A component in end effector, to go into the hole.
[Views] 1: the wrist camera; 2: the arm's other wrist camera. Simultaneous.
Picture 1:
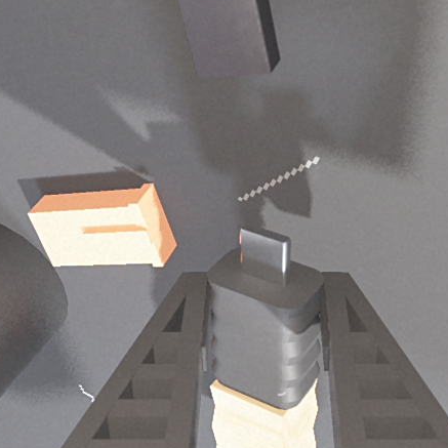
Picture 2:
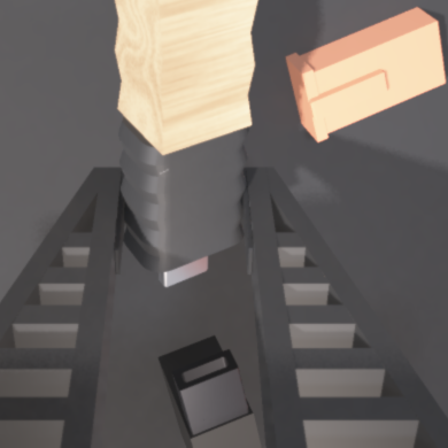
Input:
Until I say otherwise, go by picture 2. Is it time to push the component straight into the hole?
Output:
Not yet. Swing the component's tail end 11° left and 2° farther from the camera, pivoting on its tip. Turn it 12° clockwise, as seen from its tail end. Shift the component 0.6 mm left and 3.6 mm farther from the camera. Then slide it straight in.

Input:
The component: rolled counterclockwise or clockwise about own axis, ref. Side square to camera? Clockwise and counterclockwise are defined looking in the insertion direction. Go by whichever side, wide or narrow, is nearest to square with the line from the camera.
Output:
Counterclockwise

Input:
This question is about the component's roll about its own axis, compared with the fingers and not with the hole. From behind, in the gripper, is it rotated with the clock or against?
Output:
against
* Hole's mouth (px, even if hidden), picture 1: (238, 68)
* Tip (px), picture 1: (265, 233)
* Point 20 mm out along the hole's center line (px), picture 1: (266, 188)
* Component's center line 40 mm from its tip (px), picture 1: (265, 418)
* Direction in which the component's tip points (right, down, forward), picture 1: [0.00, -0.85, -0.53]
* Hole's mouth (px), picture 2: (204, 369)
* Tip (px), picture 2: (183, 275)
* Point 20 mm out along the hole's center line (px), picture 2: (183, 288)
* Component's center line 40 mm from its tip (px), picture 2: (183, 55)
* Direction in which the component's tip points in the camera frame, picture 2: [0.00, 0.85, 0.53]
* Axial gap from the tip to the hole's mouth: 25.9 mm
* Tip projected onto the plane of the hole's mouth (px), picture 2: (212, 383)
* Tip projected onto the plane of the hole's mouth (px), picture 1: (229, 79)

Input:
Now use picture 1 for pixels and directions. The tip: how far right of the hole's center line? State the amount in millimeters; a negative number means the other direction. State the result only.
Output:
-1.7

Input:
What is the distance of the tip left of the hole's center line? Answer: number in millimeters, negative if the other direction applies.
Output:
+1.7
